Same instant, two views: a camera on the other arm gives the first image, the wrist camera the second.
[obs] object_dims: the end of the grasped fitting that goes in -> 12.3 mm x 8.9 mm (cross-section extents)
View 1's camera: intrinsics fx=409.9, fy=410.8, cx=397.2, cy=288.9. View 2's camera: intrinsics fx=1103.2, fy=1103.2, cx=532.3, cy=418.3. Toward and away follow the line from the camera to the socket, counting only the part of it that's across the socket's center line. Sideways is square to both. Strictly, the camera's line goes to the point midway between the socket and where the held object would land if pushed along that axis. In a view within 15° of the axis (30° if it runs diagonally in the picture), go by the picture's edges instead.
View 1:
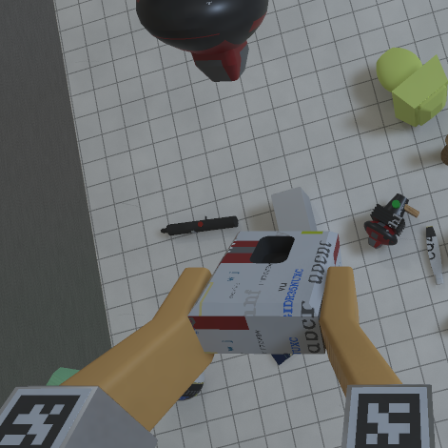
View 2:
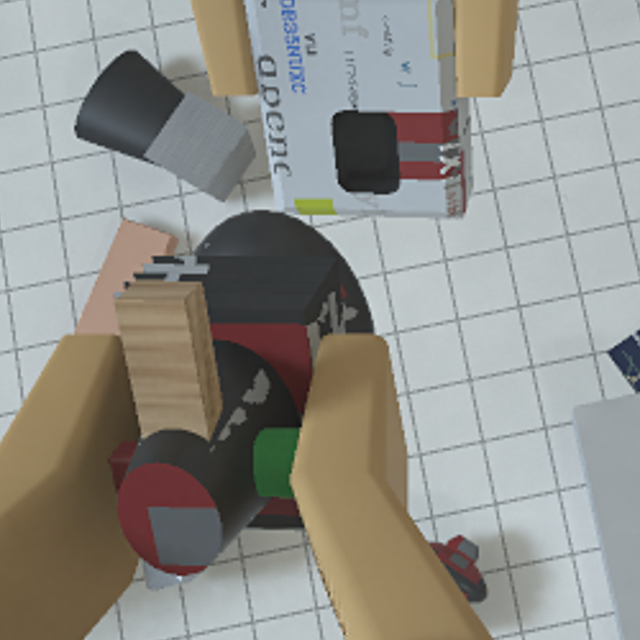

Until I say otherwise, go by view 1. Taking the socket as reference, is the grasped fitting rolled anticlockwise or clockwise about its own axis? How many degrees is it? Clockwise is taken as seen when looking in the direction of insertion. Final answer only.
anticlockwise, 1 degree

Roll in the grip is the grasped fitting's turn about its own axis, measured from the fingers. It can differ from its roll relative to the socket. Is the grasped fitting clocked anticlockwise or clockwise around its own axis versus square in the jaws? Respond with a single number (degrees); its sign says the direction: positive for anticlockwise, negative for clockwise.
0

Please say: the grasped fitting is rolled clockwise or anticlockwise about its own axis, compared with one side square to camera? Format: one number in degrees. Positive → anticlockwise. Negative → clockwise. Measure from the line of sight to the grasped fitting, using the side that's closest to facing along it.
-22

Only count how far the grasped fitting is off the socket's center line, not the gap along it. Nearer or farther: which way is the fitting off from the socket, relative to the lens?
Farther

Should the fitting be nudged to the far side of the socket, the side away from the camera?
No

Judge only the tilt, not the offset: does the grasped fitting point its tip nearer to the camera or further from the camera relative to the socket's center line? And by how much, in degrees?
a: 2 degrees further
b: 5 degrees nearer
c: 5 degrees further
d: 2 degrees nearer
c

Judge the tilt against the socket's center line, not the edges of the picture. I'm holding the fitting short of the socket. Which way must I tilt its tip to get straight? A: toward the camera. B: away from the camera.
A

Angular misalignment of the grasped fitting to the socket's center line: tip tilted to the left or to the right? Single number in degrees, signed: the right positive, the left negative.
3

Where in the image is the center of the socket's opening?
(272, 249)

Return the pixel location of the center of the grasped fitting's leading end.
(228, 75)

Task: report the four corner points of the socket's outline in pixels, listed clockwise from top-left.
(261, 236), (296, 235), (285, 263), (247, 263)

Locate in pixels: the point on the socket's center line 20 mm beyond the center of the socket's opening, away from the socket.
(256, 184)

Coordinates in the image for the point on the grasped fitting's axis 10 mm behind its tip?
(213, 23)

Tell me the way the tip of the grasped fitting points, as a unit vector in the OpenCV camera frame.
[0.04, 0.70, 0.71]

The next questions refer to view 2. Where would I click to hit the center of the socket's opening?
(366, 153)

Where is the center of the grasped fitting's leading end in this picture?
(306, 302)

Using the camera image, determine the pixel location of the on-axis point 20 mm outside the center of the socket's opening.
(338, 204)

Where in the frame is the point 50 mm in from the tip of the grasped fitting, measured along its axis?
(171, 517)

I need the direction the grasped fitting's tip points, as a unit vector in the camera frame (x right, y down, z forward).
[0.06, -0.48, 0.87]

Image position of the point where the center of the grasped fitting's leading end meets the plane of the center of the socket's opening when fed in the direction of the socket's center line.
(375, 168)

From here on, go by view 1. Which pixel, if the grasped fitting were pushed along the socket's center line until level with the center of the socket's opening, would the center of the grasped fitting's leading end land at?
(270, 244)

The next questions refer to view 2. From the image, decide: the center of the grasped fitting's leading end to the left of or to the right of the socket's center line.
right

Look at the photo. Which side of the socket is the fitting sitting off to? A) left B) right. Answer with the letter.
B
